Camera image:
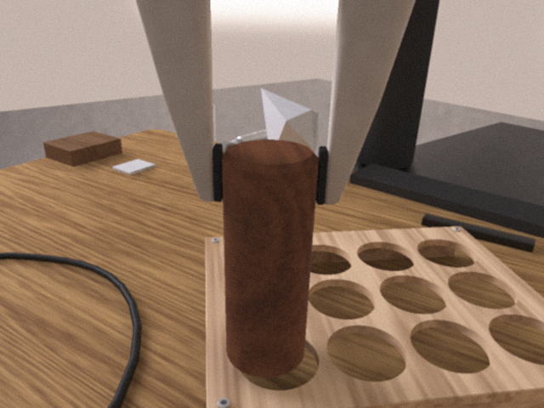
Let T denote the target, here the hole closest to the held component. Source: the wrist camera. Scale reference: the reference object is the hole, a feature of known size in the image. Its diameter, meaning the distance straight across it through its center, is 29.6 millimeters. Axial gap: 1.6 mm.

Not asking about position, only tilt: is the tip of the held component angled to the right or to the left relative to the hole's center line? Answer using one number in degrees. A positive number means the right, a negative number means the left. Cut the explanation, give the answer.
0
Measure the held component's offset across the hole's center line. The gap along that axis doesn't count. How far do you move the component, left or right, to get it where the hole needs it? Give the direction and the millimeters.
4.7 mm right
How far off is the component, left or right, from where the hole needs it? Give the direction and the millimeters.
4.7 mm left
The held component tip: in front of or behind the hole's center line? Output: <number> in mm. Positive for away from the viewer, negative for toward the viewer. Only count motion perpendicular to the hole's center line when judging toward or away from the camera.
+1.2
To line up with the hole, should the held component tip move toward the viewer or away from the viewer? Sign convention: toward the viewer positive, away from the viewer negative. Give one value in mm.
+1.2
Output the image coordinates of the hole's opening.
(278, 358)
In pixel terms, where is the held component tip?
(265, 352)
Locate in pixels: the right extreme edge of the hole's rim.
(318, 359)
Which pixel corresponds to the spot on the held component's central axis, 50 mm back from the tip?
(268, 229)
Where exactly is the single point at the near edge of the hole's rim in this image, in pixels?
(277, 390)
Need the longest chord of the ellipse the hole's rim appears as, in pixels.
82 px
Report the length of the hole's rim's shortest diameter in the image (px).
59 px
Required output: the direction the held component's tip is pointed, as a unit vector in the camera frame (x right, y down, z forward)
[-0.02, 0.91, 0.42]
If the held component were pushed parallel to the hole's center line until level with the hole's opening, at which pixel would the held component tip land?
(265, 355)
